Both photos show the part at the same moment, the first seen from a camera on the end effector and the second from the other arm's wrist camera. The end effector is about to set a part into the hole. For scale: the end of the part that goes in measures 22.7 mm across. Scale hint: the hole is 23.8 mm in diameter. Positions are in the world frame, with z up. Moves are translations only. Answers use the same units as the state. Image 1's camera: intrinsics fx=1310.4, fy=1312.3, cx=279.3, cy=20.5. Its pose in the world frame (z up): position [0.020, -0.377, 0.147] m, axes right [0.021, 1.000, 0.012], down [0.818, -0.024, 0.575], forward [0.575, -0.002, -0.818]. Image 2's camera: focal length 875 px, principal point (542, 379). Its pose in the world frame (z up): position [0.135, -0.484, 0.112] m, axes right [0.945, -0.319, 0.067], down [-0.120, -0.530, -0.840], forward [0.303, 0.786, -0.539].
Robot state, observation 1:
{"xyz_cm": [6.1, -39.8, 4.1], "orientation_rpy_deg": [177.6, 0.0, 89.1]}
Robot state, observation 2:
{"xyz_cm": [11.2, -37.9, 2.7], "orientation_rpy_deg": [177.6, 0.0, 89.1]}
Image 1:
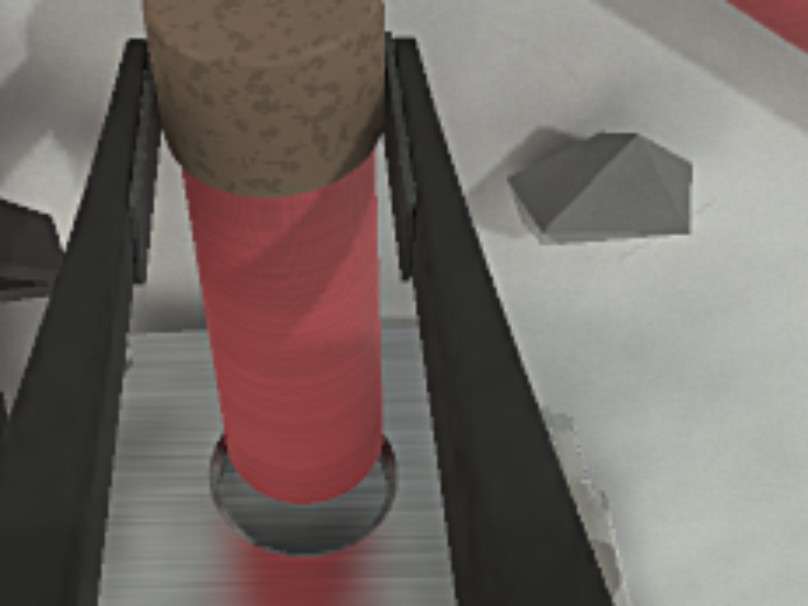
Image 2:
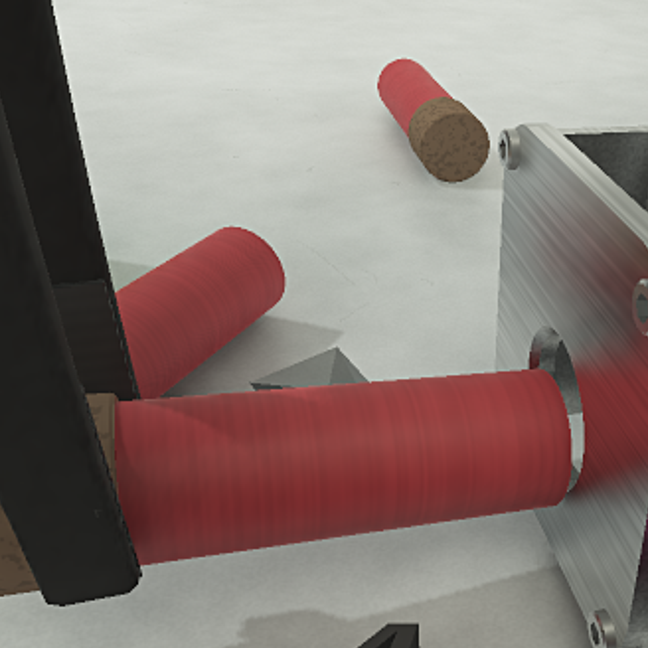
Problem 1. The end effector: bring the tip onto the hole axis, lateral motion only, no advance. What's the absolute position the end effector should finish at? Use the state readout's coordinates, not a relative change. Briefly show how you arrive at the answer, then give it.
Now at [11.2, -37.9, 2.7]
Move by [0.0, 0.0, 0.6]
x: 11.2 + 0.0 = 11.2
y: -37.9 + 0.0 = -37.9
z: 2.7 + 0.6 = 3.3
=> [11.2, -37.9, 3.3]
